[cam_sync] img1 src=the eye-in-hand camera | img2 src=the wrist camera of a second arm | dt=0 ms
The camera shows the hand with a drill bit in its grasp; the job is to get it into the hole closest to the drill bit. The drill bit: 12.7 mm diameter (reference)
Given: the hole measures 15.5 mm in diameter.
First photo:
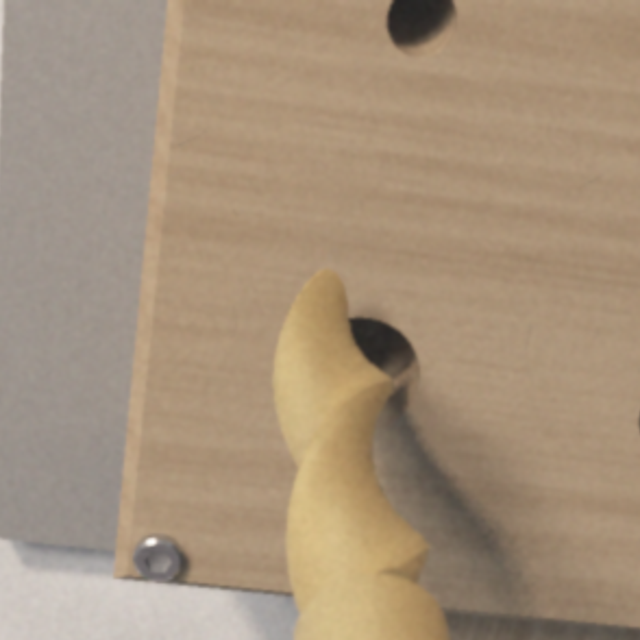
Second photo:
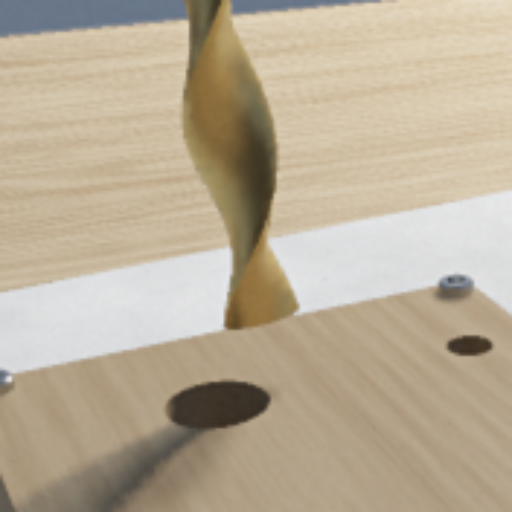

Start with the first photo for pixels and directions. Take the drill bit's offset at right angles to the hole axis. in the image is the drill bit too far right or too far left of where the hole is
too far left
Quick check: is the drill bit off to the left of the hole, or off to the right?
It's off to the left.
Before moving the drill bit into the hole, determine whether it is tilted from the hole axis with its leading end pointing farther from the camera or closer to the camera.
closer
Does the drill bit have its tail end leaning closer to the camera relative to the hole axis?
no
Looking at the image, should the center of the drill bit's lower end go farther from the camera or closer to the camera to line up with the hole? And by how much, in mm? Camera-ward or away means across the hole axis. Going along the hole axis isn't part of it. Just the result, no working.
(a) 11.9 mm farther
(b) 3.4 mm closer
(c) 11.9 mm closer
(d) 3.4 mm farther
a
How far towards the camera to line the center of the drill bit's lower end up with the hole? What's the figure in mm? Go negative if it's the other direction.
-11.9
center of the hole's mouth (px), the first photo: [357, 376]
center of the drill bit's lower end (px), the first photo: [323, 321]
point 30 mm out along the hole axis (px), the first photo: [379, 493]
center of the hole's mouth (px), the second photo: [217, 404]
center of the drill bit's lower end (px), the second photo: [262, 317]
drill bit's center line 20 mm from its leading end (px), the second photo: [239, 190]
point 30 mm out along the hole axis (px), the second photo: [185, 211]
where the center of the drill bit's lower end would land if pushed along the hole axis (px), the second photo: [269, 372]
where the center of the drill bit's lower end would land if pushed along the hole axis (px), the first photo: [318, 290]
